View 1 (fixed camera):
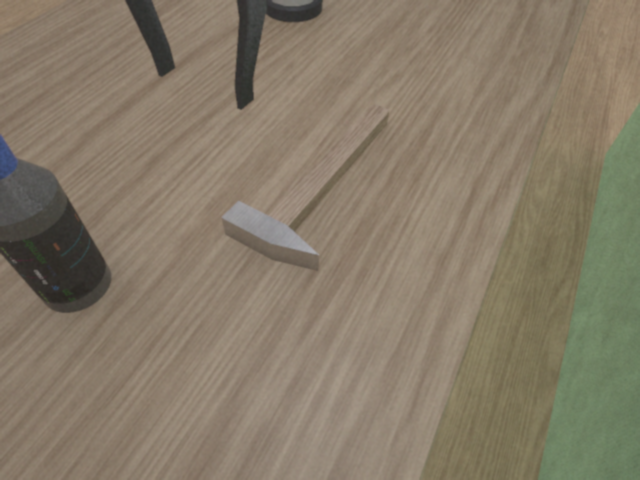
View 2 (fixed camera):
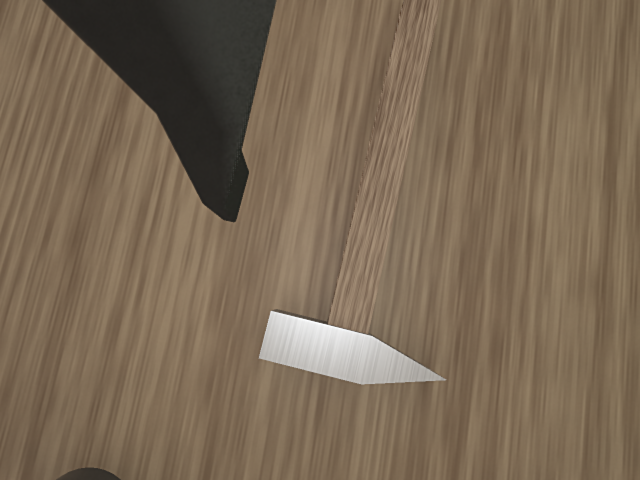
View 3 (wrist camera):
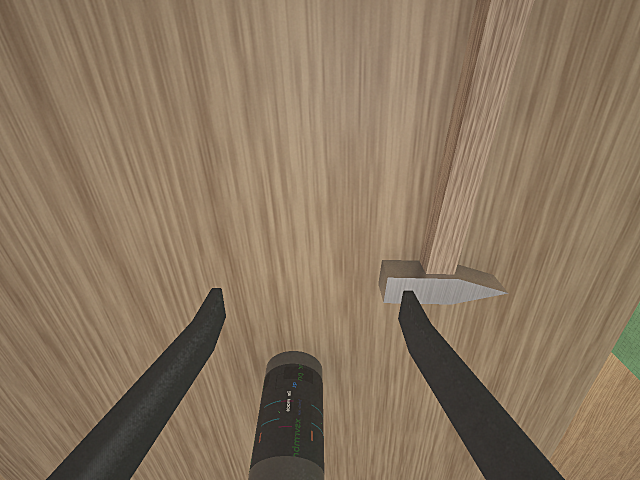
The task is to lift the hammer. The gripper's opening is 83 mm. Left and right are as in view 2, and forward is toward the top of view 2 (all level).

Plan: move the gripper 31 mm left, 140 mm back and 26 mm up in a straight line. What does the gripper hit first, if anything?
Nothing
